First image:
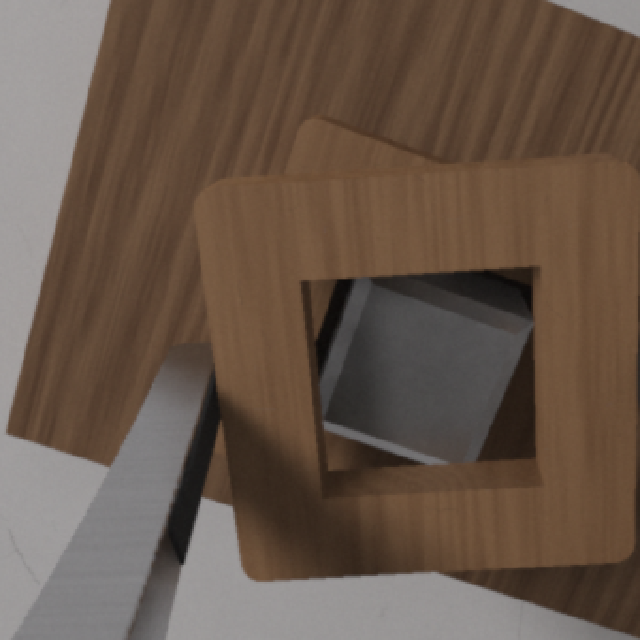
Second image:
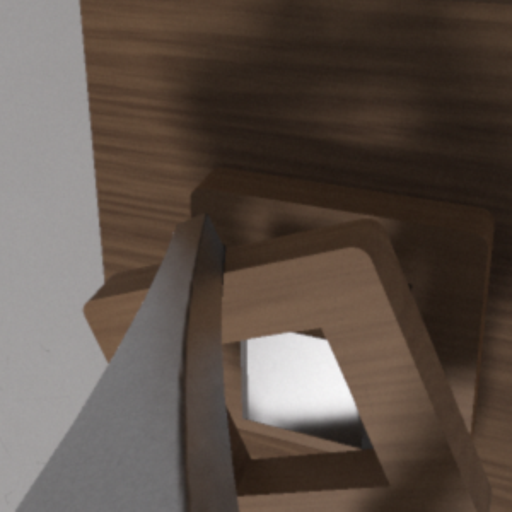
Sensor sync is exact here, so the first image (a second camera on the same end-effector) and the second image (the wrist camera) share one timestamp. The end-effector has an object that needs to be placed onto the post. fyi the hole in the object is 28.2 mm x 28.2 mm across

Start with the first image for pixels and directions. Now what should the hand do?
Roll the object 24 degrees clockwise, as seen from its tail end. Move the object 1.8 mm to the far side. Then push it straight on.
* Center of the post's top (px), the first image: [417, 378]
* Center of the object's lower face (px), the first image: [425, 365]
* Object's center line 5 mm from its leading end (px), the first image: [426, 377]
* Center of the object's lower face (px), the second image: [291, 382]
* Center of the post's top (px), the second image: [304, 386]
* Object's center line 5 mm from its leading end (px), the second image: [282, 401]
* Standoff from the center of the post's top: 0.1 mm
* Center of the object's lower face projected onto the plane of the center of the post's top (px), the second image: [292, 381]
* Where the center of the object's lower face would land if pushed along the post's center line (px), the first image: [425, 364]
